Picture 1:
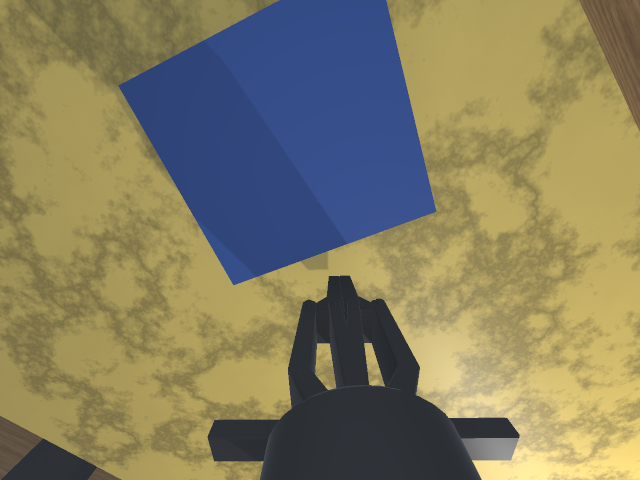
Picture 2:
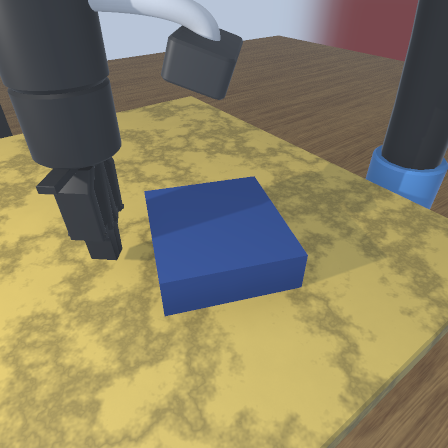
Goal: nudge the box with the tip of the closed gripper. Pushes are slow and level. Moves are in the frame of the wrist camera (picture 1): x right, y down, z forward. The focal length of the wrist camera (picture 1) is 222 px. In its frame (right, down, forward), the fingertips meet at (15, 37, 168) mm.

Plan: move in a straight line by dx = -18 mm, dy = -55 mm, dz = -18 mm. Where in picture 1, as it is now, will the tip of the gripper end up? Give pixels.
(314, 213)

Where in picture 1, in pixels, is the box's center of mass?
(293, 155)

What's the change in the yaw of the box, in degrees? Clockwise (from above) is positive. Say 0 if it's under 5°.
0
